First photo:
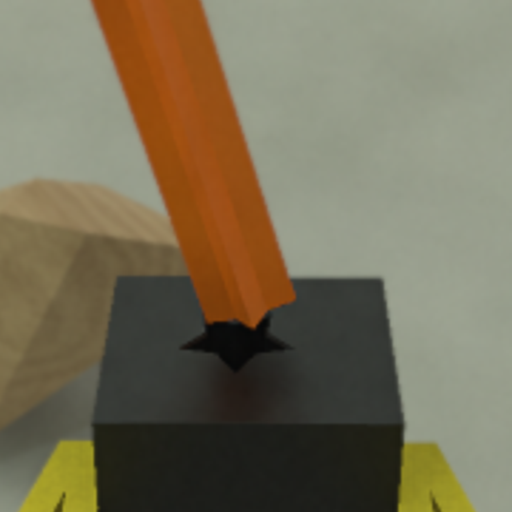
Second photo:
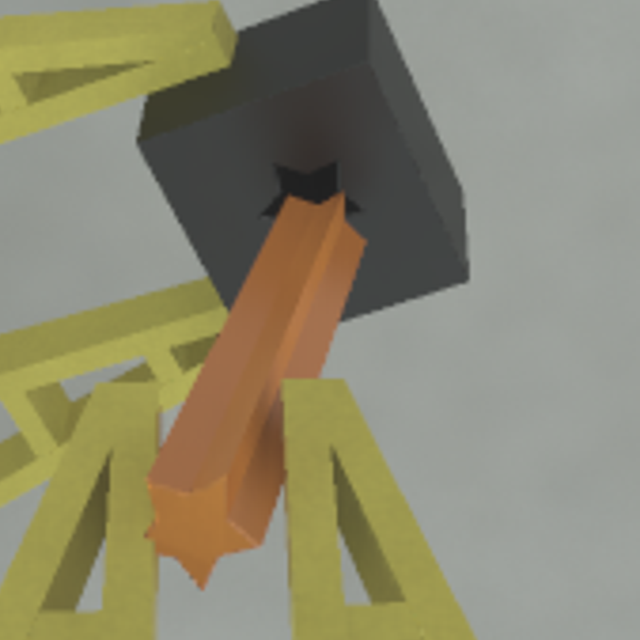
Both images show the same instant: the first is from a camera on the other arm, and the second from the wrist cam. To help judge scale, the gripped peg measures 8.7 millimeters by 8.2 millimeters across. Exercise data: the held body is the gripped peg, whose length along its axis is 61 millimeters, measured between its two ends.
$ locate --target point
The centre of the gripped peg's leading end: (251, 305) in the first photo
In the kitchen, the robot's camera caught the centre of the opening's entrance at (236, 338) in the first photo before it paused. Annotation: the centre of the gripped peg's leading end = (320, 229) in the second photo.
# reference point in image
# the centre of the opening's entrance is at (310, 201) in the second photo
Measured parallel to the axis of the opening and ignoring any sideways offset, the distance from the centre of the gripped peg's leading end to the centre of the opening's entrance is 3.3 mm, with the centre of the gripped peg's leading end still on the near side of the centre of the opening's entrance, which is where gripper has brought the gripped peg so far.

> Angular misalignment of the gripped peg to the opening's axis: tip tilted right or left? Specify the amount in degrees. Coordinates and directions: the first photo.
Right, 16°
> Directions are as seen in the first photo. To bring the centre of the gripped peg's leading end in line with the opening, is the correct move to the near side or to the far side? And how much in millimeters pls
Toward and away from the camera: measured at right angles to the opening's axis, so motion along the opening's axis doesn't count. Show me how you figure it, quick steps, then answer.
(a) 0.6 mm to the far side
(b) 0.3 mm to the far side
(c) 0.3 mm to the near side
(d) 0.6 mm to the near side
The first photo: tip at (251, 305), opening at (236, 338)
The second photo: tip at (320, 229), opening at (310, 201)
Let g be the gap along the axis, d the offset away from the first photo's camera, and s the offset to the right in the first photo
s ≈ 1.4 mm
In the first photo it looks 3.1 mm out along the axis: 0.83 g + 0.56 d = 3.1
In the second photo it looks 1.2 mm across the axis (right is positive): 0.9 d + 0.44 s = 1.2
Solving: g = 3.3 mm, d = 0.6 mm
So: d
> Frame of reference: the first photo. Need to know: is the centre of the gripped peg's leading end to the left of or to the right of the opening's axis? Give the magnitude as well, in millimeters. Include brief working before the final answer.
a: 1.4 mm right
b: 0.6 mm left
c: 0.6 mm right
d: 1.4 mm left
Tip at (251, 305), opening at (236, 338)
Gap along the axis ≈ 3.3 mm
Pushed straight in, it lands at (251, 334)
Its miss has a component of 15.0 px right
Scale that way ≈ 10.53 px/mm
Offset = 15.0 / 10.53 = 1.4 mm
So: a
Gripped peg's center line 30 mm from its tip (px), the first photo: (152, 12)
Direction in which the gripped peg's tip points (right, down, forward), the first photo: [0.27, 0.83, 0.49]
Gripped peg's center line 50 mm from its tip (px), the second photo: (225, 454)
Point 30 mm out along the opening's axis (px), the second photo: (297, 395)
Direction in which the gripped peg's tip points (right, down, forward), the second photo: [0.15, -0.27, 0.95]
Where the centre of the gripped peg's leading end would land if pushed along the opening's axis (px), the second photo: (321, 210)
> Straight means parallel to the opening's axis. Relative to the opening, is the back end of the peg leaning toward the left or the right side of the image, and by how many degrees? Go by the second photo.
Toward the left side, 7 degrees
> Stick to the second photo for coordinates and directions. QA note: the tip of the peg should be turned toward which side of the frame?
Left
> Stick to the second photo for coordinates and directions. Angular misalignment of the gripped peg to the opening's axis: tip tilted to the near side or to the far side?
Far side
